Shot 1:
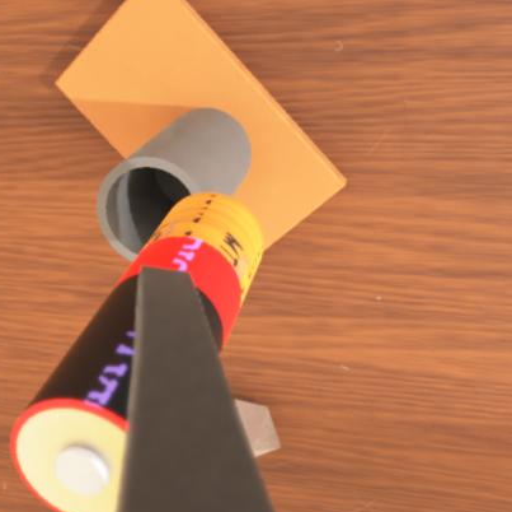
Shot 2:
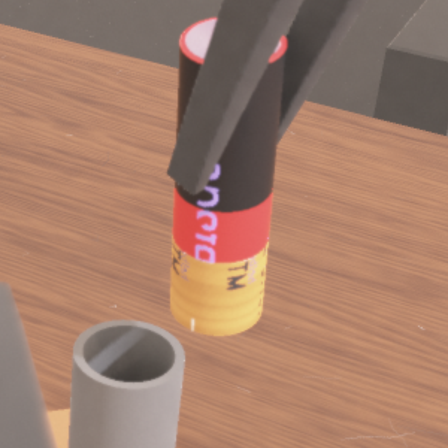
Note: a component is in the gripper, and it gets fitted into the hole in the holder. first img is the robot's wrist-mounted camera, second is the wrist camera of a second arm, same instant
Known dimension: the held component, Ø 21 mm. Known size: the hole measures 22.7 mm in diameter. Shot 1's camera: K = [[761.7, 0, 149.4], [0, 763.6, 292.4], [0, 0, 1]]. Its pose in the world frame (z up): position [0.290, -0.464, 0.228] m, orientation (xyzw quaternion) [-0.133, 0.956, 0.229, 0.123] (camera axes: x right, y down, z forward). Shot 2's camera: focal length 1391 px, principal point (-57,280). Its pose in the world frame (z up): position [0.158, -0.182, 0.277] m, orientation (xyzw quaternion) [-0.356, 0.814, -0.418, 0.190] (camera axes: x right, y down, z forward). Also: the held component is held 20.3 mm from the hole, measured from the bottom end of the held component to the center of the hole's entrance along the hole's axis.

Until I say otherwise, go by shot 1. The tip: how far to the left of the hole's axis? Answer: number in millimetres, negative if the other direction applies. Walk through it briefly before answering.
Tip at (213,239), hole at (150,213)
Gap along the axis ≈ 20.3 mm
Pushed straight in, it lands at (233,208)
Its miss has a component of 82.5 px right
Scale that way ≈ 4.19 px/mm
Offset = 82.5 / 4.19 = 19.7 mm
Answer: -19.7
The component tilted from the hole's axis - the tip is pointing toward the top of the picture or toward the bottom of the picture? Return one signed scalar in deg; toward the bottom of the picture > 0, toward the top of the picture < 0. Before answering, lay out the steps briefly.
Tip at (213,239)
50 mm back along its center line: (133,379)
If it were straight, that would be at (137,356)
The difference has a component of 24.3 px toward the bottom of the picture
At about 5.78 px/mm, that's 24.3 / 5.78 = 4.2 mm
Its tail end leans asin(4.2 / 50) = 5° that way, so its tip points toward the top of the picture
Answer: -5
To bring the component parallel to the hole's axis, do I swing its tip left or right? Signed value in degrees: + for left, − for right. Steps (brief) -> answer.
Tip at (213,239)
50 mm back along its center line: (133,379)
If it were straight, that would be at (137,356)
The difference has a component of 4.8 px left
At about 6.43 px/mm, that's 4.8 / 6.43 = 0.7 mm
Its tail end leans asin(0.7 / 50) = 1° that way, so its tip points right
Answer: +1
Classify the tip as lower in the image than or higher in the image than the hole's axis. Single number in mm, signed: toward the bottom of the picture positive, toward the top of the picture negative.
-3.3
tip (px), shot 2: (215,307)
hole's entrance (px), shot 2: (128,353)
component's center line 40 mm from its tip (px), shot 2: (224,164)
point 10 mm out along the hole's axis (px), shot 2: (131,320)
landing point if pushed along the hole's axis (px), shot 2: (207,375)
